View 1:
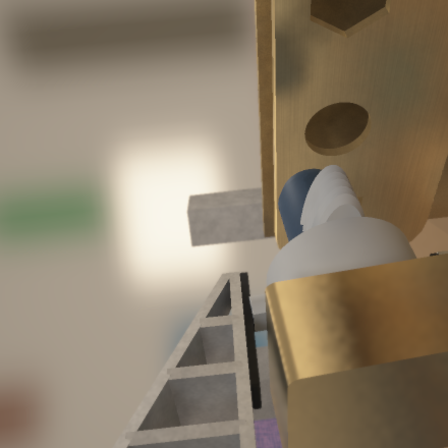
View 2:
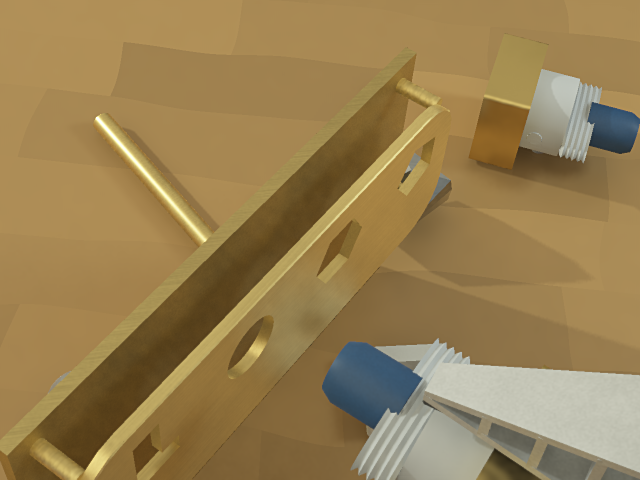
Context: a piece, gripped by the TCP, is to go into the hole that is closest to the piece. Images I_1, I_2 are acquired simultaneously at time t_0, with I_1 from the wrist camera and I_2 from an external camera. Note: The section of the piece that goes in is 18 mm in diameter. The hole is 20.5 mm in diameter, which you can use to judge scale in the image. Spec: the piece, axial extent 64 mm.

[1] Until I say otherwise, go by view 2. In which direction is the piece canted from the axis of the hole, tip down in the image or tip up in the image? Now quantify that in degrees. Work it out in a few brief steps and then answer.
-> Tip at (336,365)
50 mm back along its center line: (507,469)
If it were straight, that would be at (503,474)
The difference has a component of 6.6 px up in the image
At about 4.09 px/mm, that's 6.6 / 4.09 = 1.6 mm
Its rear end leans asin(1.6 / 50) = 2° that way, so its tip points down in the image
Final answer: down, 2°

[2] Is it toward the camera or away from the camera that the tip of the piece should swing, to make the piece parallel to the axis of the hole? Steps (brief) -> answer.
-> If it were straight, the piece would be seen about 76° from end-on
It's seen about 80° from end-on
Its rear end leans 80 - 76 = 4° away from the camera, so its tip points toward the camera
Final answer: away

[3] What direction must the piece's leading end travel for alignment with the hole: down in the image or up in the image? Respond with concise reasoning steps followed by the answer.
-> Tip at (336,365), hole at (251,347)
Gap along the axis ≈ 26.1 mm
Pushed straight in, it lands at (257,313)
Its miss has a component of 31.7 px up in the image
Scale that way ≈ 3.72 px/mm
Offset = 31.7 / 3.72 = 8.5 mm
Final answer: down

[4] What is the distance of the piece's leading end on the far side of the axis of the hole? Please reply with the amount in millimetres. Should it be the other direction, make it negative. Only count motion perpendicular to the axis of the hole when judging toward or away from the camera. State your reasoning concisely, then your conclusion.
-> View 2: tip at (336,365), hole at (251,347)
View 1: tip at (308,190), hole at (338,130)
Let g be the gap along the axis, d the offset away from view 2's camera, and s the offset downward in view 2
s ≈ -8.5 mm
In view 2 it looks 21.0 mm out along the axis: 0.95 g + 0.32 d = 21.0
In view 1 it looks -12.4 mm across the axis (right is positive): 0.99 d + 0.14 s = -12.4
Solving: g = 25.9 mm, d = -11.3 mm
Final answer: -11.3
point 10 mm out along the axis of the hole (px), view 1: (345,151)
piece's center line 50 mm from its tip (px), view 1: (368,351)
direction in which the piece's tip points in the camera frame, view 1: [-0.18, -0.69, 0.70]
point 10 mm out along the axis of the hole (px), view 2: (280,366)
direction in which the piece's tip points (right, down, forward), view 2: [-0.84, -0.49, 0.23]
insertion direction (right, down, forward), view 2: [-0.81, -0.50, 0.32]
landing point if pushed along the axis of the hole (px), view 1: (292,128)

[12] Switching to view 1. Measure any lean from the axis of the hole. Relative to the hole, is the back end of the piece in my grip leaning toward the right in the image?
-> Yes

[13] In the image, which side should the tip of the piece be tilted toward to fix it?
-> Right
